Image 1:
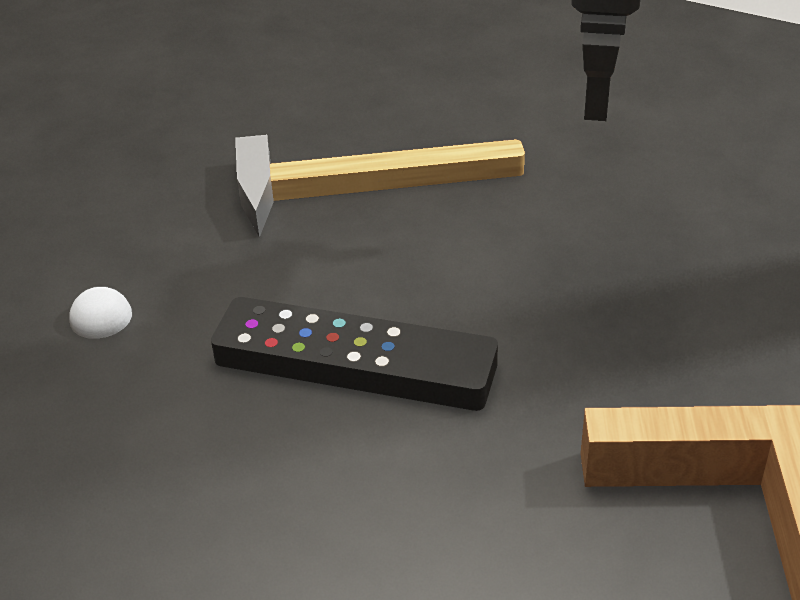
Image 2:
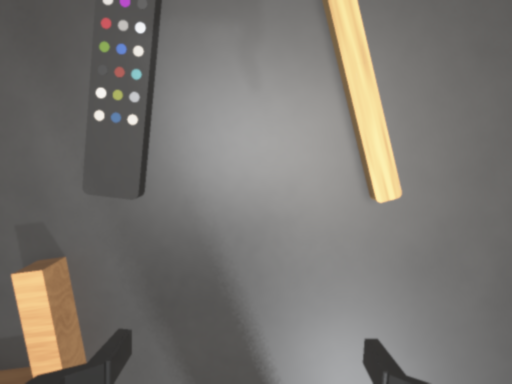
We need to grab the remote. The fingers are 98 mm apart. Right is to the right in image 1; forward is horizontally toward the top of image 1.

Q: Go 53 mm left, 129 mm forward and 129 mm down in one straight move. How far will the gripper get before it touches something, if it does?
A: All the way
